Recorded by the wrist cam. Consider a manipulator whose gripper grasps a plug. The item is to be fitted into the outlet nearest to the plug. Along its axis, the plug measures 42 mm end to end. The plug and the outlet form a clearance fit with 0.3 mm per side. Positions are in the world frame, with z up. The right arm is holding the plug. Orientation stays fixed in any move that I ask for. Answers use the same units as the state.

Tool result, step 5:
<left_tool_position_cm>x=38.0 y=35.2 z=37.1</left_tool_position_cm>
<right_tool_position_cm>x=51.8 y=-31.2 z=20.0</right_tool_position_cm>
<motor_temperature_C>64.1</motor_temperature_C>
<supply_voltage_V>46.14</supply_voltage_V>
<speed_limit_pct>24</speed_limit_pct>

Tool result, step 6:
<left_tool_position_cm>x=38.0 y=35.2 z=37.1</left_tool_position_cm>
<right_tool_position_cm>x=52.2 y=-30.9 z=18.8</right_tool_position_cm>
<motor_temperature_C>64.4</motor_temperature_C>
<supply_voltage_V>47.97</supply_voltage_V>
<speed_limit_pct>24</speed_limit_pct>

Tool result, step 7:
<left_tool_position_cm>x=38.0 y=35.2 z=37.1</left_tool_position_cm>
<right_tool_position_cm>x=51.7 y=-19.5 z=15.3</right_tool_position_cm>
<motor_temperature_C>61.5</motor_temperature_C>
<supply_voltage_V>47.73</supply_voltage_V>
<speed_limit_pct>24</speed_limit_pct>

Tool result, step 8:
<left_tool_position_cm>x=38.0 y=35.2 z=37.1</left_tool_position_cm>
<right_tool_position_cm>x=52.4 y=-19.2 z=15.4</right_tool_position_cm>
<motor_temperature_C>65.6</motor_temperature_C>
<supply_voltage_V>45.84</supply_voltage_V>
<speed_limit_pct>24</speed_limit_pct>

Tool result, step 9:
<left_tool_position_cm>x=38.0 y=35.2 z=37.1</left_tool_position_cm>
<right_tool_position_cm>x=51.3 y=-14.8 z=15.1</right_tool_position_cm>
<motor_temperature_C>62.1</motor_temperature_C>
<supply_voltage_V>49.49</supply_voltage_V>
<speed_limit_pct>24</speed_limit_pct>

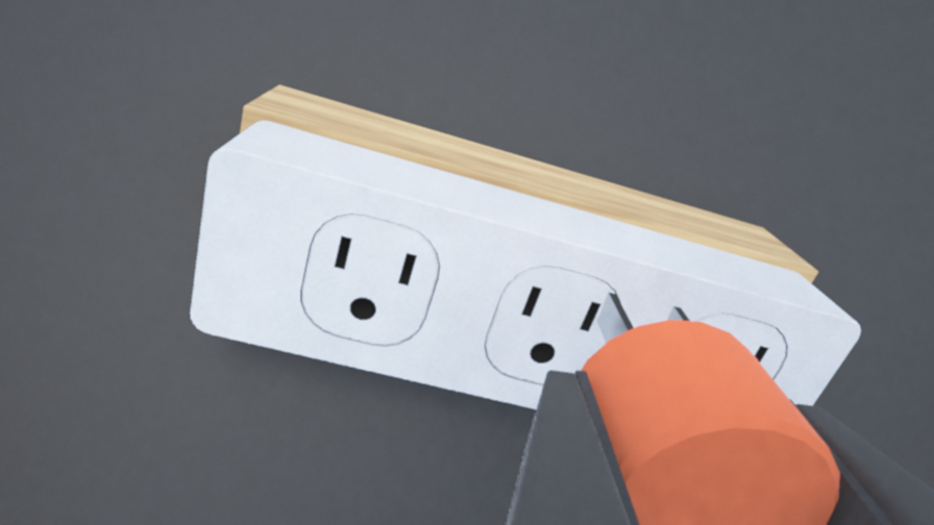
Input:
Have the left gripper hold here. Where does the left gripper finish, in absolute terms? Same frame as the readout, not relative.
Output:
x=38.0 y=35.2 z=37.1
